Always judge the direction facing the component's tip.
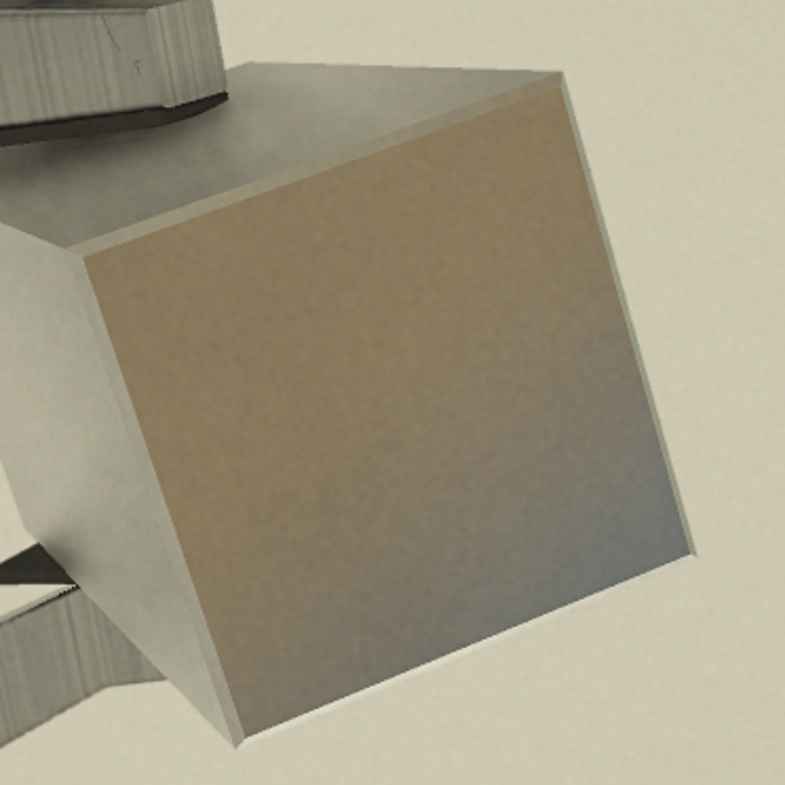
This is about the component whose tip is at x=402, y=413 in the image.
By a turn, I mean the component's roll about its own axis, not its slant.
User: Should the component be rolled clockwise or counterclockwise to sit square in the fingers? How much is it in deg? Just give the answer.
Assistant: Clockwise, 8°
